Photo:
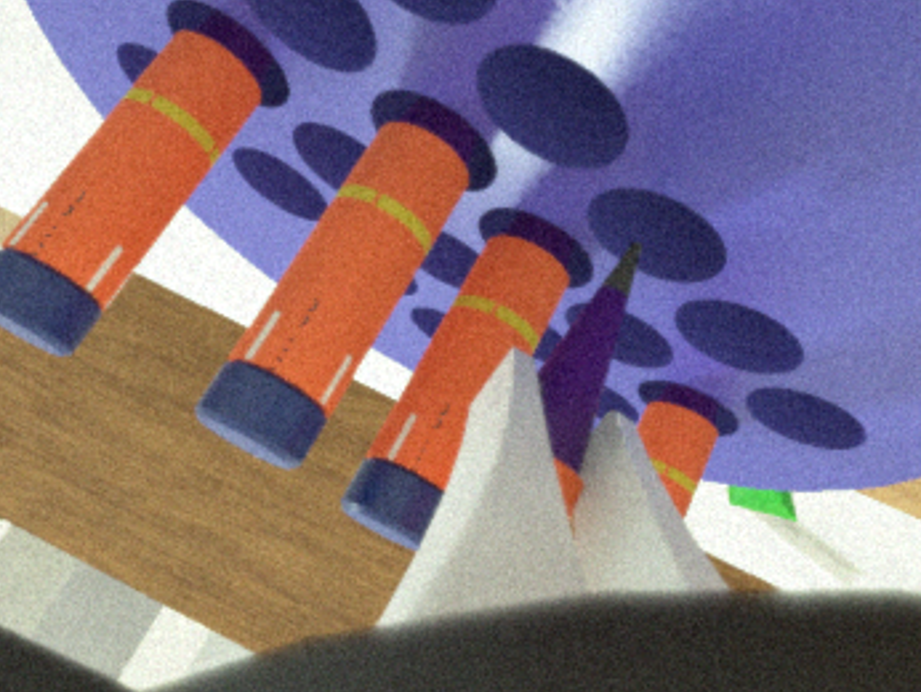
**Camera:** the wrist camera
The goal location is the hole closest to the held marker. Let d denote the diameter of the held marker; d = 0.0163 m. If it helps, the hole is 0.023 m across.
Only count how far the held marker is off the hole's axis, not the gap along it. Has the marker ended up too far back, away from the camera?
Yes
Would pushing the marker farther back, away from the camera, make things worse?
Yes
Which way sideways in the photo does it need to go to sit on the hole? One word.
right
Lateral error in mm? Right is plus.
-2.0 mm
